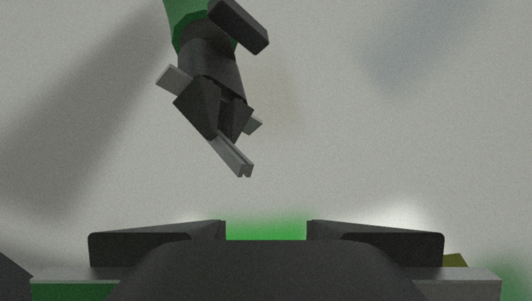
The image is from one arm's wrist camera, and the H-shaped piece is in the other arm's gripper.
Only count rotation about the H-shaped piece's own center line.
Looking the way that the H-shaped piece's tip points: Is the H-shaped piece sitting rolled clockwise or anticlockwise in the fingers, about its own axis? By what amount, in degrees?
clockwise, 19°

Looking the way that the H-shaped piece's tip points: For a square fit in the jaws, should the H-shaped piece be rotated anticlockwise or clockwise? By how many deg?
anticlockwise, 19°
